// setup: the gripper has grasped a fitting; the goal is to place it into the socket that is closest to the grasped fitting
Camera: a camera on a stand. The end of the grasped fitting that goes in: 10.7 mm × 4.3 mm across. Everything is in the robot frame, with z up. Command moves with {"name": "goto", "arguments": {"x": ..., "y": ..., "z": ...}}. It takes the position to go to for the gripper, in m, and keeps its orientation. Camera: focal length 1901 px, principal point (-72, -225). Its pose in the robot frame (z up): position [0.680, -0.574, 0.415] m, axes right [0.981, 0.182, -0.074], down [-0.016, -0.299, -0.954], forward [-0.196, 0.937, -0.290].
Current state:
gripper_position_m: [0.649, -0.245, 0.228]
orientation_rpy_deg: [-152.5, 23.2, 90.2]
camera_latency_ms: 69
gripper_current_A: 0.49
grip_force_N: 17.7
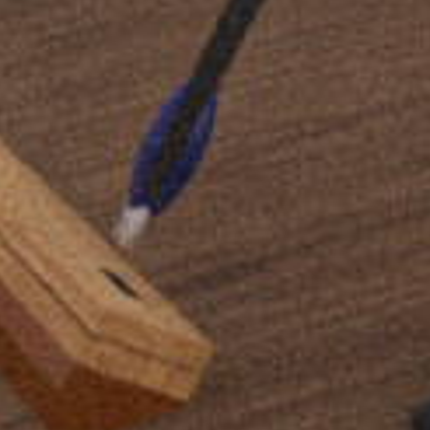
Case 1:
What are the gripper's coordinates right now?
[0.649, -0.245, 0.228]

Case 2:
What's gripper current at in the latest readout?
0.49 A
